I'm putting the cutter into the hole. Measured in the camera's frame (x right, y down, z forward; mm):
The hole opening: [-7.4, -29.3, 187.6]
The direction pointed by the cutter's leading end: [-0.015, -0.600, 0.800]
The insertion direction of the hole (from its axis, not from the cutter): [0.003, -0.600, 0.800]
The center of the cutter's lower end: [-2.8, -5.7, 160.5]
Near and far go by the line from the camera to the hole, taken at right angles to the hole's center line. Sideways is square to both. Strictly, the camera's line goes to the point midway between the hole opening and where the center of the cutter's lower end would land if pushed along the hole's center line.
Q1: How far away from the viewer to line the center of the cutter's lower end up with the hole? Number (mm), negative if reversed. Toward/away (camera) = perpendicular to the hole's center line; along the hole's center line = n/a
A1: -2

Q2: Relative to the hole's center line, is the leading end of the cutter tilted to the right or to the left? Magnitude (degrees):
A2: 1° left

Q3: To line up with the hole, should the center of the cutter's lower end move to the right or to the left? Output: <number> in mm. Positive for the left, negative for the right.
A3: 5
